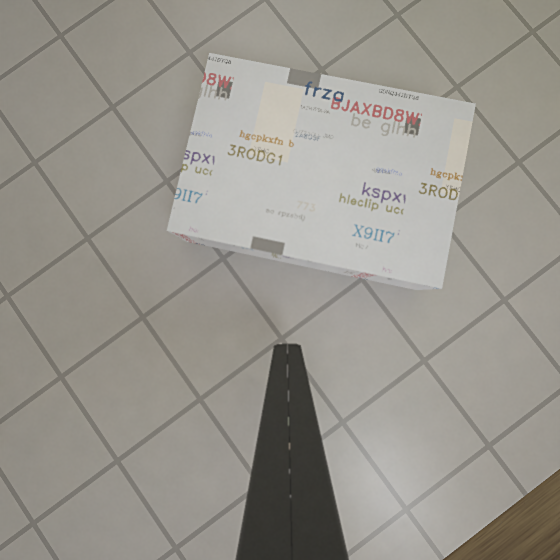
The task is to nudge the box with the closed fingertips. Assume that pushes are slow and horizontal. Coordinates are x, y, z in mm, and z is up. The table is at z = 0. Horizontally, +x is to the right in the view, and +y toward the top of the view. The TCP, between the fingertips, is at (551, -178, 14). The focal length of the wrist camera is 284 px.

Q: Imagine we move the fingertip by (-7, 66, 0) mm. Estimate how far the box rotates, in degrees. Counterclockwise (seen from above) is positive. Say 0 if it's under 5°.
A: -22

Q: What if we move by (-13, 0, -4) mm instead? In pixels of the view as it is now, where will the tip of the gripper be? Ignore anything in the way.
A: (254, 349)

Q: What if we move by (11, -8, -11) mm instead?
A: (312, 366)
